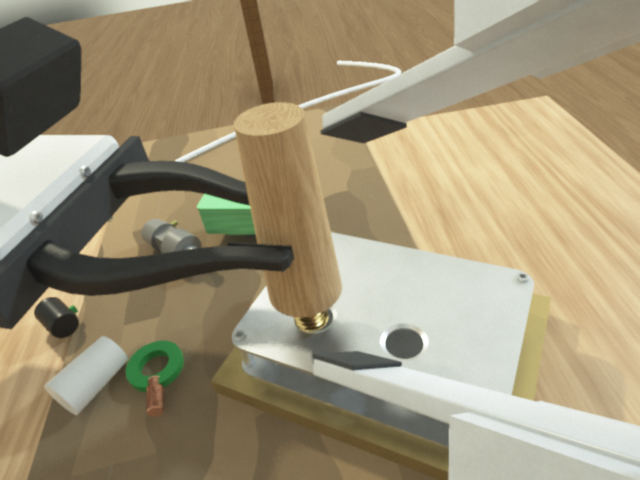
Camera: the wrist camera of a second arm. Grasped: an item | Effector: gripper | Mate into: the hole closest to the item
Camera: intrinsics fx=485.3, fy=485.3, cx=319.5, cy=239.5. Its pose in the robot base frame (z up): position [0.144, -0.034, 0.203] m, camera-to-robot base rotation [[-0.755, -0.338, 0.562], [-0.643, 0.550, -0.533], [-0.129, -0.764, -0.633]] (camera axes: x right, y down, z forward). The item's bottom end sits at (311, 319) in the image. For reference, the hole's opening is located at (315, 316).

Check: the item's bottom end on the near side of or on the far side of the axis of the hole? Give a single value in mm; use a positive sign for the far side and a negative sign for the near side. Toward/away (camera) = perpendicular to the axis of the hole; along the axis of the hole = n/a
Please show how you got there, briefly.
Tip at (311, 319), hole at (315, 316)
Gap along the axis ≈ 0.5 mm
Pushed straight in, it lands at (311, 320)
Its miss has a component of 3.4 px to the near side
Scale that way ≈ 1.62 px/mm
Offset = 3.4 / 1.62 = 2.1 mm
Final answer: -2.1

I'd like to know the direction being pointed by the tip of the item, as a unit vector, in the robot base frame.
[0.00, 0.00, -1.00]

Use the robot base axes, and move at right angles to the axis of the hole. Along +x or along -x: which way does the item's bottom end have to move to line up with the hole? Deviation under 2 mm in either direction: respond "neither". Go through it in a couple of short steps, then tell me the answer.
Move right ≈ 1.9 mm, along [-0.64, -0.77, 0.00]
Move to the far side ≈ 2.1 mm, along [0.77, -0.64, 0.00]
x: 1.9 × -0.64 + 2.1 × 0.77 = 0.4 mm
Final answer: neither

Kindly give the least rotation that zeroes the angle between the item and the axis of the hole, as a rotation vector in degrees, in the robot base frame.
[0, 0, 0]

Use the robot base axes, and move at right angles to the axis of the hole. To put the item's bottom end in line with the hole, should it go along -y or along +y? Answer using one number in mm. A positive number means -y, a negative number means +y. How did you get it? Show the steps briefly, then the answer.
Move right ≈ 1.9 mm, along [-0.64, -0.77, 0.00]
Move to the far side ≈ 2.1 mm, along [0.77, -0.64, 0.00]
y: 1.9 × -0.77 + 2.1 × -0.64 = -2.8 mm
Final answer: 2.8
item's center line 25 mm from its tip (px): (303, 281)
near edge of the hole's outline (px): (318, 329)
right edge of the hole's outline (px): (332, 312)
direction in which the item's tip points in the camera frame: [0.13, 0.76, 0.63]
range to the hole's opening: 23.0 cm
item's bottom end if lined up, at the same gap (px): (315, 315)
